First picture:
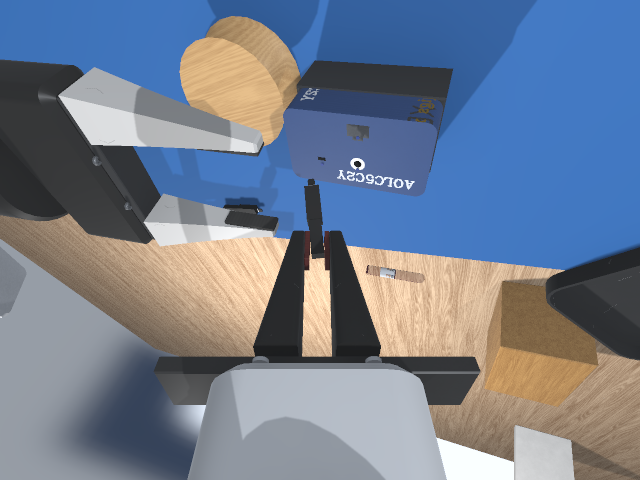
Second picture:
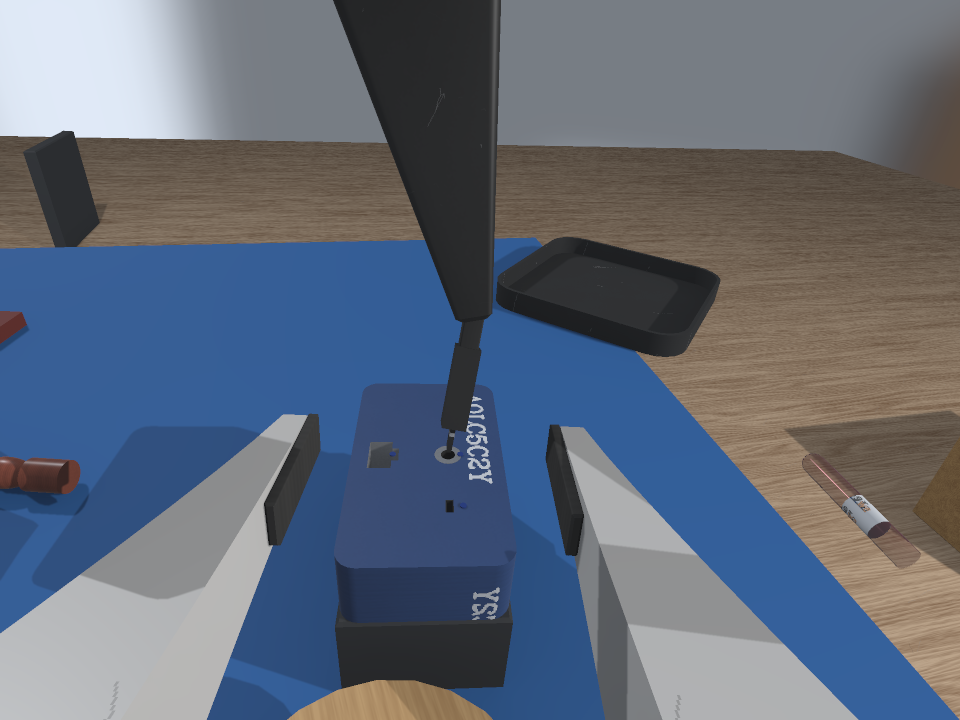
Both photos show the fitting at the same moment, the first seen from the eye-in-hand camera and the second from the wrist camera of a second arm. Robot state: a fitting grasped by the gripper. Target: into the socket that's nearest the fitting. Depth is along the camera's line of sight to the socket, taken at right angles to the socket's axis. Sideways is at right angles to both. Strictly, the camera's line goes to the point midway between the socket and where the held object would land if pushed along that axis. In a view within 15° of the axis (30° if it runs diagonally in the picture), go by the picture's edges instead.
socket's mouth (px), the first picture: (321, 158)
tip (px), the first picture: (311, 179)
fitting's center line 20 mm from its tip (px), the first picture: (313, 207)
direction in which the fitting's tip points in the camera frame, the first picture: [-0.08, -0.87, 0.49]
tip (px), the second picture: (448, 450)
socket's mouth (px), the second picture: (449, 506)
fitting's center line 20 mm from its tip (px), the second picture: (461, 380)
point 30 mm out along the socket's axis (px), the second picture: (453, 425)
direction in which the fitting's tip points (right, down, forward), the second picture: [-0.19, 0.97, 0.12]
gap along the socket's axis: 20.5 mm
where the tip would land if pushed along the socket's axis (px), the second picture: (445, 504)
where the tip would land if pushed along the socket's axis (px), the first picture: (322, 157)
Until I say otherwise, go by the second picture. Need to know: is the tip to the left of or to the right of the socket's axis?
left
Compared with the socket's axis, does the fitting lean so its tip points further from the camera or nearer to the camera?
nearer
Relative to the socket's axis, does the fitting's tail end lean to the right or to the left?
right
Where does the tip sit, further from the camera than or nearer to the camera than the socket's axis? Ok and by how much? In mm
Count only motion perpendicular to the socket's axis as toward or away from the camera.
0.6 mm further
